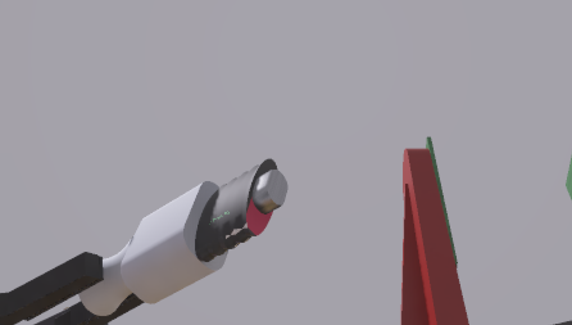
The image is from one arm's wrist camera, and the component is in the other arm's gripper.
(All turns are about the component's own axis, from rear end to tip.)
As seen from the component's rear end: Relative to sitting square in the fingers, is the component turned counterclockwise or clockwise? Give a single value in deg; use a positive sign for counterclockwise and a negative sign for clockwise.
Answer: 30.5
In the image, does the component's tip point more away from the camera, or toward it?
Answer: toward
